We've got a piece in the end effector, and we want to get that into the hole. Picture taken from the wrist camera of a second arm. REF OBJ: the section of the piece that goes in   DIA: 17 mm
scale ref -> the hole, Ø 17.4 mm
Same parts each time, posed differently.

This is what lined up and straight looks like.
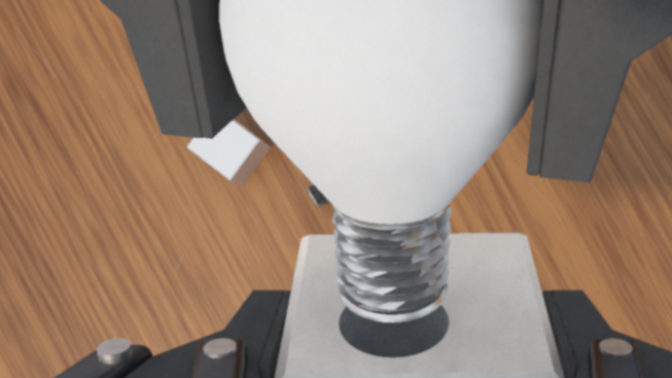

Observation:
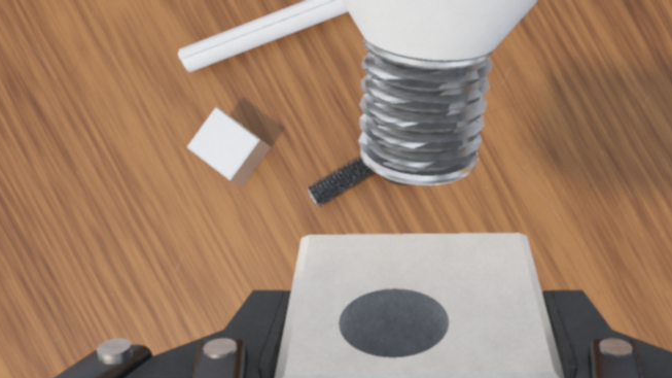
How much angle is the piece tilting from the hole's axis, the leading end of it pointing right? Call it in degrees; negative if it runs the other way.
-4.5
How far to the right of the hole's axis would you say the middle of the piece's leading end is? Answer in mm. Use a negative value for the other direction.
+3.8
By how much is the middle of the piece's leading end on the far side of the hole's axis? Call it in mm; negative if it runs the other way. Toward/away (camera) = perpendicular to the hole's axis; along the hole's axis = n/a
+3.7
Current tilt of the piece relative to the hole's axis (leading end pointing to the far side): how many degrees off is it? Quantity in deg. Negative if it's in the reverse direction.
+1.0

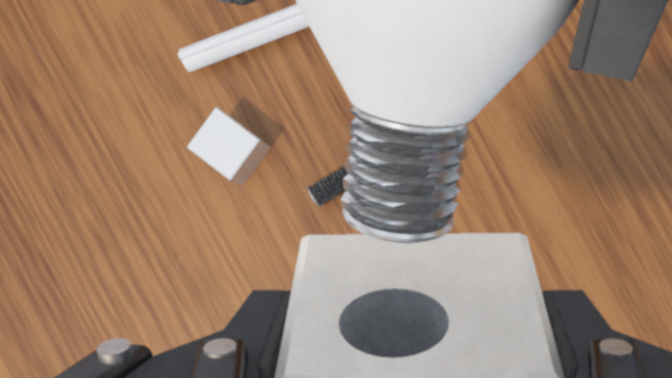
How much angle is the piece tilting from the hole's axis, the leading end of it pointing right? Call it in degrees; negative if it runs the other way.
-7.8
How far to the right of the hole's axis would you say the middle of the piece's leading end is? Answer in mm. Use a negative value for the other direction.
+0.8
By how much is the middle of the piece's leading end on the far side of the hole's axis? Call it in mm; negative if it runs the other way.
+2.9
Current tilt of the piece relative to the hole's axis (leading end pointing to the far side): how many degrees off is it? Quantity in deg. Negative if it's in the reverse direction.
-5.6
